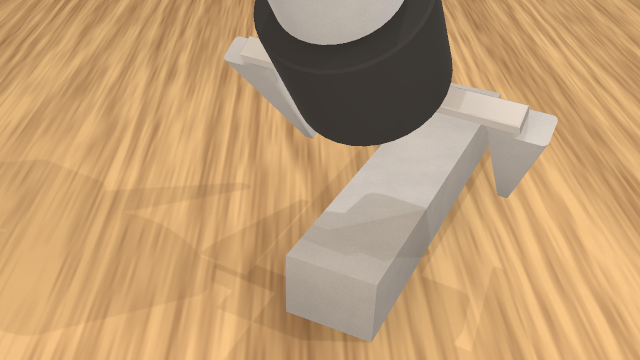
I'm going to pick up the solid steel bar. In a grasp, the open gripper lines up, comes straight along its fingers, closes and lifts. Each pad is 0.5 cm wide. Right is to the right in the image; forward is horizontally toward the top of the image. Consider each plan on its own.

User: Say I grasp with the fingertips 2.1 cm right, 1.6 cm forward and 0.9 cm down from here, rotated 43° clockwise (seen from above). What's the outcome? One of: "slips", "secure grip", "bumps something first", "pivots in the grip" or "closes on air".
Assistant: slips

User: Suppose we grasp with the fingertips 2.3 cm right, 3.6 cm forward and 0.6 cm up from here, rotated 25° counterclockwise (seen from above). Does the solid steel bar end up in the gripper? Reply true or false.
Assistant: false
